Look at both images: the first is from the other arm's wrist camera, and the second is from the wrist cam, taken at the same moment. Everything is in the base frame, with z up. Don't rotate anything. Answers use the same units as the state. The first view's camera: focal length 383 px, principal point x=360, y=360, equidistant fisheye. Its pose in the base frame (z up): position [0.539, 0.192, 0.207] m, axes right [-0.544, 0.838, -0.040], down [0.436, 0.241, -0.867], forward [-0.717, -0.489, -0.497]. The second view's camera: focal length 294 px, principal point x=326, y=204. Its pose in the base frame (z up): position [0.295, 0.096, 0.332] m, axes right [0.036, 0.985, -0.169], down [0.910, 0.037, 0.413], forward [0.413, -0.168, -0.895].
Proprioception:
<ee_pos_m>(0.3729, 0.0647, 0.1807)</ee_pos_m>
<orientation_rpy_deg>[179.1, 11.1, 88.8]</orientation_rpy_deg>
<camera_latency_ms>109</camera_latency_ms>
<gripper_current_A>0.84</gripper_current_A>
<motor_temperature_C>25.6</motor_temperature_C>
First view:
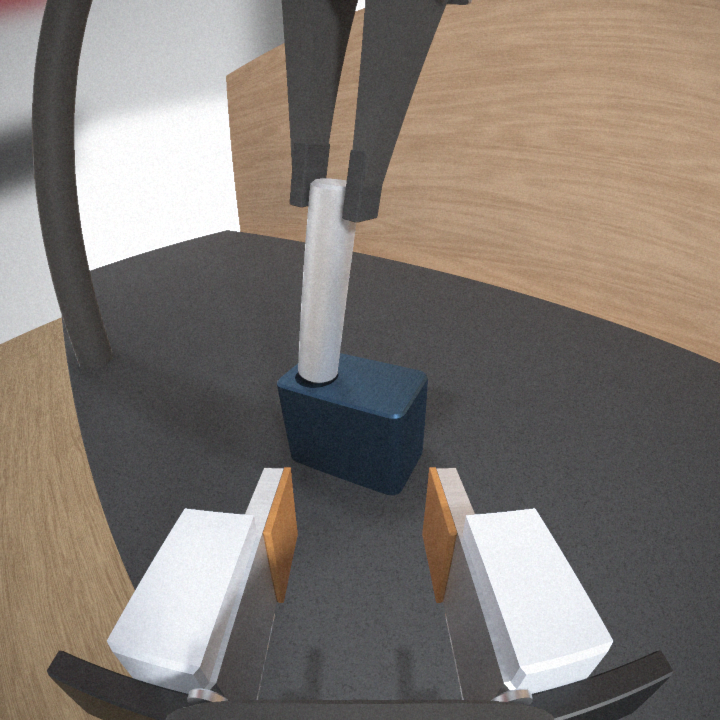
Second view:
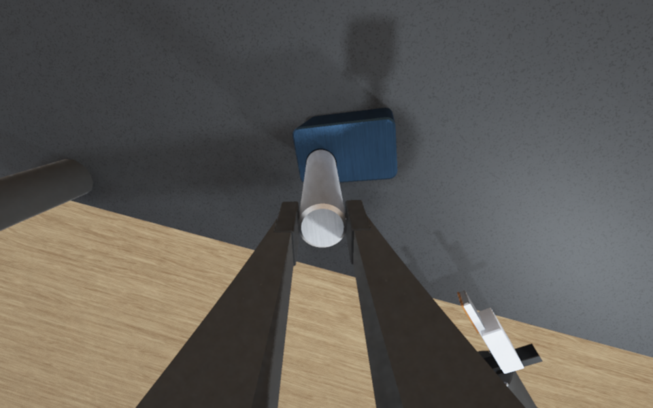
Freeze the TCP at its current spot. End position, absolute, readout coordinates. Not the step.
(0.3729, 0.0647, 0.1807)
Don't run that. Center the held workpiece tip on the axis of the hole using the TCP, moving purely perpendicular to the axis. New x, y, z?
(0.3740, 0.0644, 0.1807)
